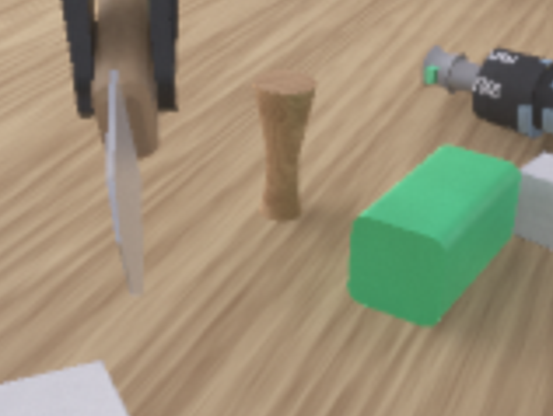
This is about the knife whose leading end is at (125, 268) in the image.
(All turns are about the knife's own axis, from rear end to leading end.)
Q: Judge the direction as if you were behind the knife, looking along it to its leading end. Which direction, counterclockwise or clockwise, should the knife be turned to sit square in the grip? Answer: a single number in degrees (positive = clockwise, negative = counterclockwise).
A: -5
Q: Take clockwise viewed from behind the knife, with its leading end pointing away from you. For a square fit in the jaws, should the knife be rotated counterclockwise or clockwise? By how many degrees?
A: Counterclockwise, 5 degrees
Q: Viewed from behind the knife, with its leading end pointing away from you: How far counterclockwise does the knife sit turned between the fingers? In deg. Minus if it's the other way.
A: -5
